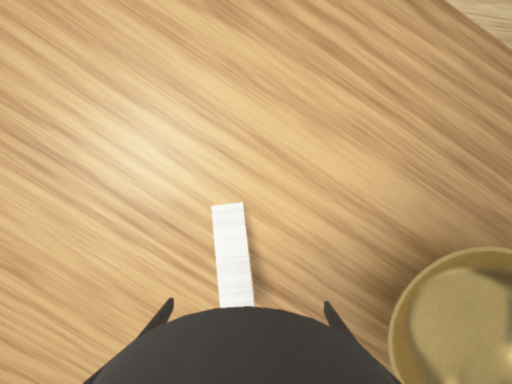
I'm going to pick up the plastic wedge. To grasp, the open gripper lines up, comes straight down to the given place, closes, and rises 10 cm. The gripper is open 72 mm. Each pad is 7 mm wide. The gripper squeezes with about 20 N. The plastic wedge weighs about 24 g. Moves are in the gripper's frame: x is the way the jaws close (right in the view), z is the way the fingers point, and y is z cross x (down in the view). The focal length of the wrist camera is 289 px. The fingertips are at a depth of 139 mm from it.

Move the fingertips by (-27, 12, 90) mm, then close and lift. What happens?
It's held firmly, and lifts cleanly.
